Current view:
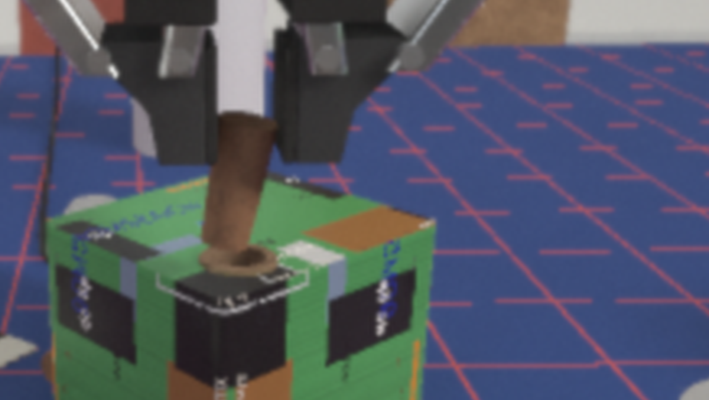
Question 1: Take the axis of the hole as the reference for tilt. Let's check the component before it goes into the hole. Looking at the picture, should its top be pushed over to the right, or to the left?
Left
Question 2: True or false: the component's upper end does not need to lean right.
true
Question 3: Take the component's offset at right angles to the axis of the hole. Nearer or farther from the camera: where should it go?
farther
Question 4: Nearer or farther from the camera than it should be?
nearer
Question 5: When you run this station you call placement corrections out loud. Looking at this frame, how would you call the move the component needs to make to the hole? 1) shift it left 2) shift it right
2
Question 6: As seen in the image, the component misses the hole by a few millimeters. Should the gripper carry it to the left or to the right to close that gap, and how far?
To the right, 3 mm
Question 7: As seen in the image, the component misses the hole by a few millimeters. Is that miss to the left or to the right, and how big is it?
To the left, 3 mm
